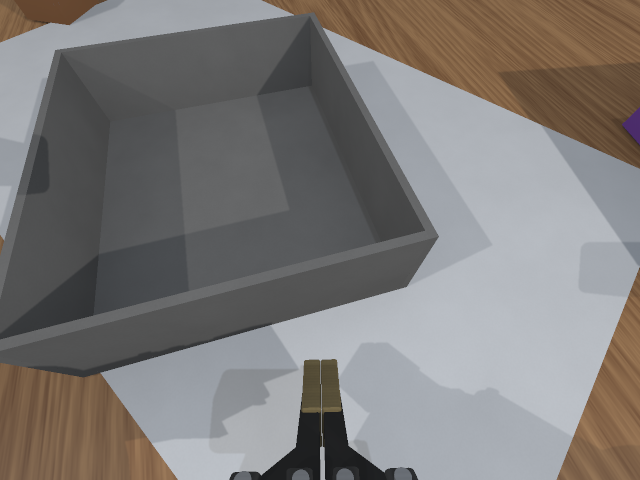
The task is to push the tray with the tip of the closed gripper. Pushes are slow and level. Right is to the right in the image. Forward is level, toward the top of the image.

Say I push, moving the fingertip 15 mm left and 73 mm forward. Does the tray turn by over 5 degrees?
Yes

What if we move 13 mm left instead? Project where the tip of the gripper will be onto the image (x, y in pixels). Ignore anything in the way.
[288, 377]

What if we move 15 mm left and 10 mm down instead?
[285, 380]

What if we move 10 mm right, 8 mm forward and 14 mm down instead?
[342, 361]

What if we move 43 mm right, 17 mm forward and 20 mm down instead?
[407, 344]
